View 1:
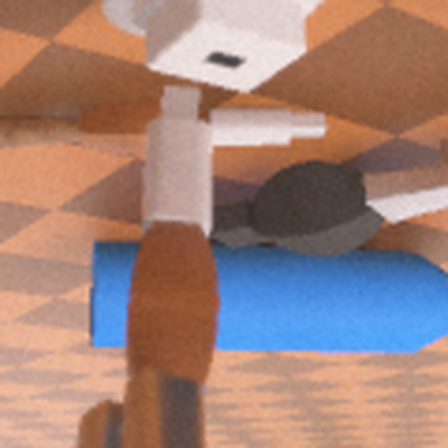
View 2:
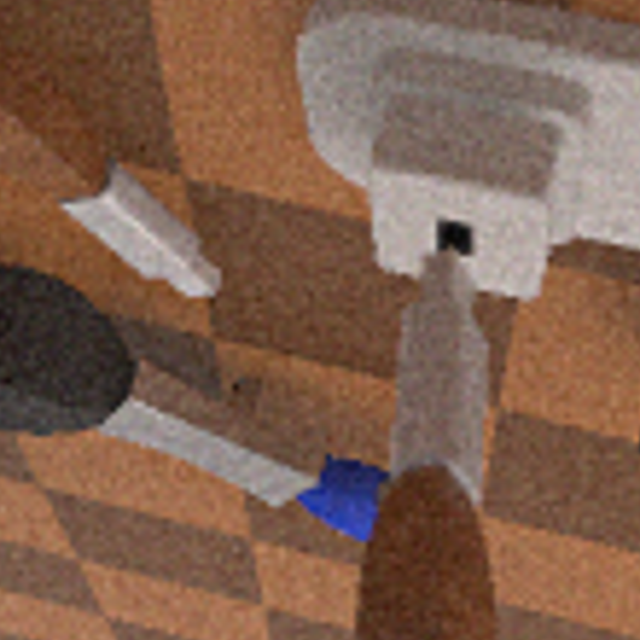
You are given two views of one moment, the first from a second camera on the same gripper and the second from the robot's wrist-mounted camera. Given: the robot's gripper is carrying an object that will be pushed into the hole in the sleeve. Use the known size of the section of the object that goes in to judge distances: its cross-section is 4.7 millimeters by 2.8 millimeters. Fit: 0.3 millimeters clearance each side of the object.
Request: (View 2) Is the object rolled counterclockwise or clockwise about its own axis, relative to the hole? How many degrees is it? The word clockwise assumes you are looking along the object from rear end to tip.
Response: Can't tell exactly from this view: probably between 4.0° counterclockwise and 37.0° counterclockwise. A closer look or another angle would help.
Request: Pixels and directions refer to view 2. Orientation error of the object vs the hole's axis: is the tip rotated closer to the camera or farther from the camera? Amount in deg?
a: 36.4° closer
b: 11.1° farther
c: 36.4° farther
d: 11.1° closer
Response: b
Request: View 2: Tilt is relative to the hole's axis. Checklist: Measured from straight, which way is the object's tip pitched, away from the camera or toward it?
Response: The tip is pitched 11.1° away from the camera.
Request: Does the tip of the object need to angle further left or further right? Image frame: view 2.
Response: Further right
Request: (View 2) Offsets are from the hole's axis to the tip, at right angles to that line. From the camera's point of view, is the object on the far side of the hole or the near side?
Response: The near side
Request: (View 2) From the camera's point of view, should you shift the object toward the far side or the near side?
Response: The far side
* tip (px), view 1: (180, 93)
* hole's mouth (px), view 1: (225, 60)
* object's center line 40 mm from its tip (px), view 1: (169, 354)
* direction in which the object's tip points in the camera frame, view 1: [0.07, -0.89, 0.45]
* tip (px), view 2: (448, 267)
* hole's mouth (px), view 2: (455, 237)
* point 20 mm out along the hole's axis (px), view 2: (401, 428)
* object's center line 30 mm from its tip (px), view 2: (431, 566)
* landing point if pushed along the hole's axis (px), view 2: (469, 191)
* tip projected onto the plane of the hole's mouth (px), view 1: (179, 43)
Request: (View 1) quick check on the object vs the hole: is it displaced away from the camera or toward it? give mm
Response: toward the camera, 5 mm
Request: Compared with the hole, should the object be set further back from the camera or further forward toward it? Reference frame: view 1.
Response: Further back
